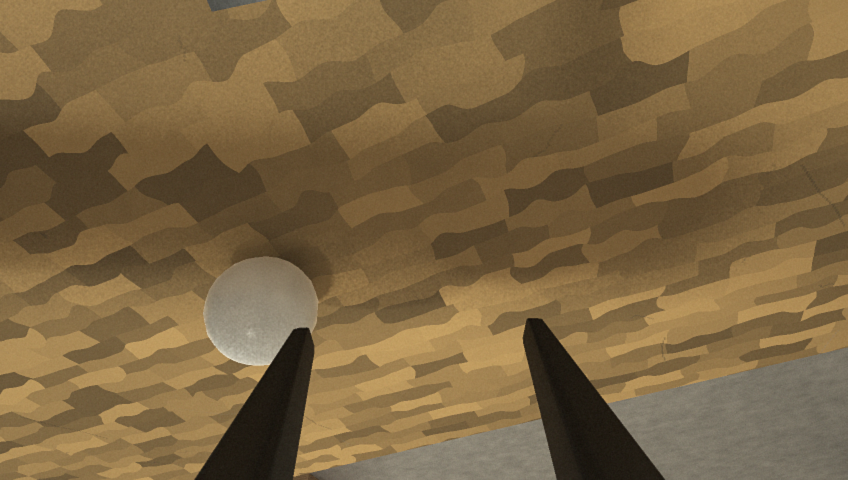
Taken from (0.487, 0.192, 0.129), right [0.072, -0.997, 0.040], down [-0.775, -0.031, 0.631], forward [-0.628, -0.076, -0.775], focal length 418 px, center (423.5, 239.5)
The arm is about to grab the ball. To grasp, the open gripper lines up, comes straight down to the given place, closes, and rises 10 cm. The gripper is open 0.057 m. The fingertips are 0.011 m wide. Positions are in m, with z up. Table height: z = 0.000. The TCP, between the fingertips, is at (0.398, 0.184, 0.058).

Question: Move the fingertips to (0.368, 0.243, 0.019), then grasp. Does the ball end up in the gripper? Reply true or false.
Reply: true

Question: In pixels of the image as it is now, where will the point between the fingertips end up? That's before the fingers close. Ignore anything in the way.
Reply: (255, 297)

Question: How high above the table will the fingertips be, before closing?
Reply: 0.019 m

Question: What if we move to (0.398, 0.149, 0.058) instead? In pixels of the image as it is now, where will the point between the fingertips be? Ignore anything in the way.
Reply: (547, 335)

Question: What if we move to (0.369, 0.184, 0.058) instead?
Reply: (412, 391)

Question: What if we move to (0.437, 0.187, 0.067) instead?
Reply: (422, 240)
